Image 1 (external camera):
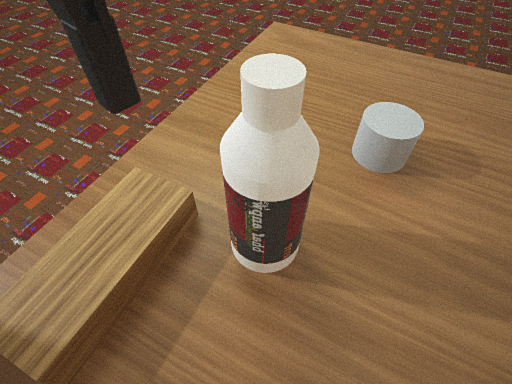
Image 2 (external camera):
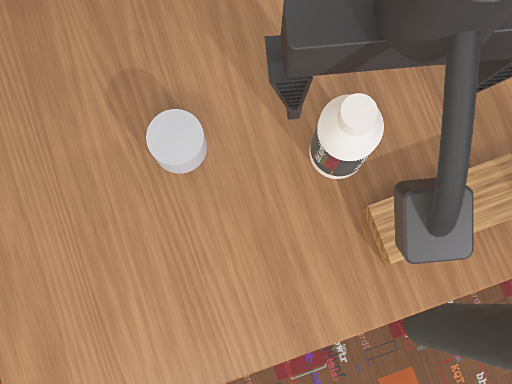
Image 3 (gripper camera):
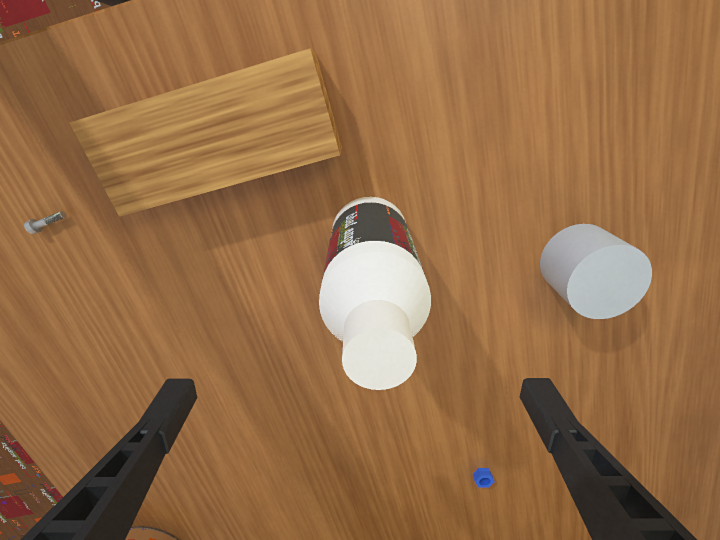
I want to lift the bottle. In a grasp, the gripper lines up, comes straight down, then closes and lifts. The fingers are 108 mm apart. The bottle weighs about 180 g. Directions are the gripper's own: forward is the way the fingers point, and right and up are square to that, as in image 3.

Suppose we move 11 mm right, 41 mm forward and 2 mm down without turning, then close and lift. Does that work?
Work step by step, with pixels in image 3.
Open fingertips: (258, 327) and (511, 327)
Their height above the table: 121 mm
Way in: clear.
The fingers overlap it by 23 mm from their tips.
Width at the pads: 28 mm
Once gripped, the pads press on it head-on.
Weight: about 180 g
Center of mass: (372, 269), 0 mm horizontally from the middle of where it's gripped
The pads can hold that.
Answer: Yes.

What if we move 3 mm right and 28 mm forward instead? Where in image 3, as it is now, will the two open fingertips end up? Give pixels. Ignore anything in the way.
(229, 341) and (502, 340)

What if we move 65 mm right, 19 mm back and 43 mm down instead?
(392, 527) and (714, 526)
